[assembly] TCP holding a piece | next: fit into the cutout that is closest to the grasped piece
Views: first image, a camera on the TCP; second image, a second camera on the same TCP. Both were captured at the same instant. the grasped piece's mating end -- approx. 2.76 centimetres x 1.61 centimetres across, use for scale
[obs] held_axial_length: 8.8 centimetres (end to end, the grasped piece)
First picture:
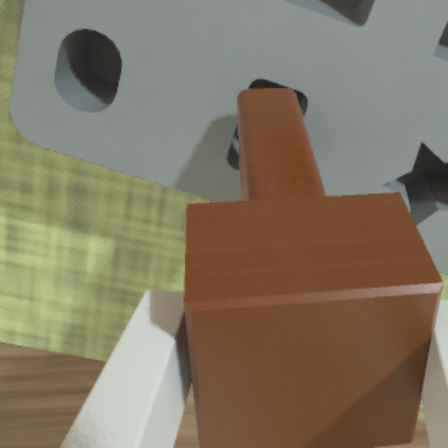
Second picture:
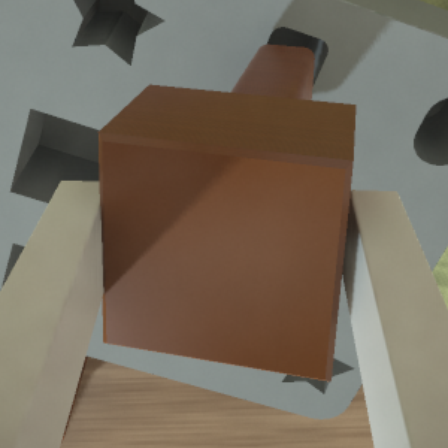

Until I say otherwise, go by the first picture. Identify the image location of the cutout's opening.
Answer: (266, 131)
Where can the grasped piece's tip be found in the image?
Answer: (267, 133)
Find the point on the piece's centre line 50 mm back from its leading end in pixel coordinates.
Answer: (287, 242)
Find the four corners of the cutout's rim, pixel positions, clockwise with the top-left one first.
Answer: (252, 74), (311, 95), (279, 183), (223, 165)
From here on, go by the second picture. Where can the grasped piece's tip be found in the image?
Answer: (283, 92)
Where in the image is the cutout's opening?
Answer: (285, 77)
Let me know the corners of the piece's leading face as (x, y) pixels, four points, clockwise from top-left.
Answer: (261, 46), (311, 50), (305, 137), (256, 131)
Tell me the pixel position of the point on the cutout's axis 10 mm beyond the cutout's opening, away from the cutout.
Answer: (286, 92)
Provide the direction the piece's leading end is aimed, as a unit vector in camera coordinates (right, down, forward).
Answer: [0.19, -0.28, 0.94]
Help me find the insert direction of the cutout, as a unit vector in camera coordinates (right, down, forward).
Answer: [0.03, -0.42, 0.91]
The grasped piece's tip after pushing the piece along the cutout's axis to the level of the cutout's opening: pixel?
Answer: (282, 83)
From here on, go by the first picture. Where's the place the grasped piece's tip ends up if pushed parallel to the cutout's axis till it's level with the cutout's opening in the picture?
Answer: (268, 125)
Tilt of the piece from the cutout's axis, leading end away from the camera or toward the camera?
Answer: Toward
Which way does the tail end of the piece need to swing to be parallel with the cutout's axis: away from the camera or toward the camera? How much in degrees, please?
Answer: Toward, 6°
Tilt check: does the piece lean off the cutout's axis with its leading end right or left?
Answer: Left
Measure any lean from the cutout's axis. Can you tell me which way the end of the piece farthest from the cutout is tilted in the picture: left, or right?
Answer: Right
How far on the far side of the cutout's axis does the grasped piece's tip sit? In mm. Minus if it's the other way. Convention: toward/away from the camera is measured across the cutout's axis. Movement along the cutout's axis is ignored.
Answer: -1.9
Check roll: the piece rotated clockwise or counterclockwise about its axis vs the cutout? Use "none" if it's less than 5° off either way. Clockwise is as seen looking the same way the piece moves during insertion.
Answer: Counterclockwise
